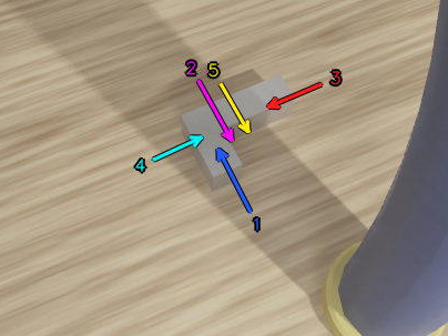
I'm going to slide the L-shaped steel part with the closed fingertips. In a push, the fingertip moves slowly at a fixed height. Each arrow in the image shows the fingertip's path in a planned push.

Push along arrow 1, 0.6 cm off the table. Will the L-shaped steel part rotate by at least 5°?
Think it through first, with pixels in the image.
The push goes from (250, 211) to (218, 150).
In the image, it goes mostly up.
The center of mass is at (231, 127). Projected to the push's height, it's at (231, 132).
The push's line passes left of the center of mass.
Pushing up, left of the center of mass, turns it clockwise.
Answer: Yes.
